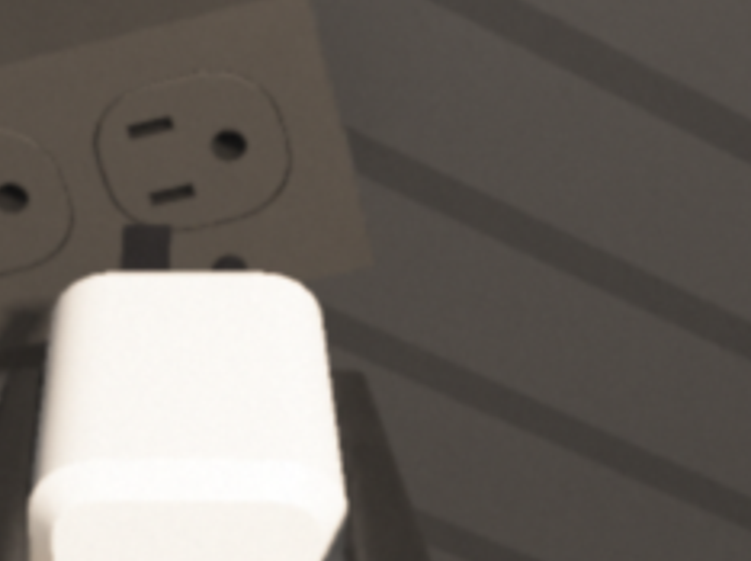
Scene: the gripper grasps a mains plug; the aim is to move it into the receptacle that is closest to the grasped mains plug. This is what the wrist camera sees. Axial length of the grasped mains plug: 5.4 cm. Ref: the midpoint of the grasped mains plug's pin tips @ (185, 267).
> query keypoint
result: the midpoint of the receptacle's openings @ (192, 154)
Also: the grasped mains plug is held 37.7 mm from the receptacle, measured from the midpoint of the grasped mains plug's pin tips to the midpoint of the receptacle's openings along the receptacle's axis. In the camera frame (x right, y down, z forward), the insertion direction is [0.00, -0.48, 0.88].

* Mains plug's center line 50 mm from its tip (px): (187, 539)
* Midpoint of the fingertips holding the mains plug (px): (186, 383)
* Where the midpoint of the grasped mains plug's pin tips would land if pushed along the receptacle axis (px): (184, 131)
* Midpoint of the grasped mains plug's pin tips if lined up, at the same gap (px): (195, 292)
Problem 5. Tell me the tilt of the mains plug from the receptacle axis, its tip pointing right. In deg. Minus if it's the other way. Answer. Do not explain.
0.2
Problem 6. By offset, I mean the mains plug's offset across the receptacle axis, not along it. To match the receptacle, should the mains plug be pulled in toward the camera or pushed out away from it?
Pushed out
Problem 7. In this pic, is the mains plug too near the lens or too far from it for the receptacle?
Too near
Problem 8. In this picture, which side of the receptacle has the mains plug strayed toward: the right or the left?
It has strayed toward the left.
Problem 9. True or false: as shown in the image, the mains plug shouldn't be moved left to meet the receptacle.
True
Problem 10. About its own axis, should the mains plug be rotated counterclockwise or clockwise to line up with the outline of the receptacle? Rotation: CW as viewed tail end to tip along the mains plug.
Counterclockwise
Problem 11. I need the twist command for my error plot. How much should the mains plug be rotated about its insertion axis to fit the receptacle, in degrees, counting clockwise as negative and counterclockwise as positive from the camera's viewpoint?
15.7°
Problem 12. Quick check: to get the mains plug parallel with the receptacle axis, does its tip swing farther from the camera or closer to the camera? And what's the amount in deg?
Farther, 0.9°
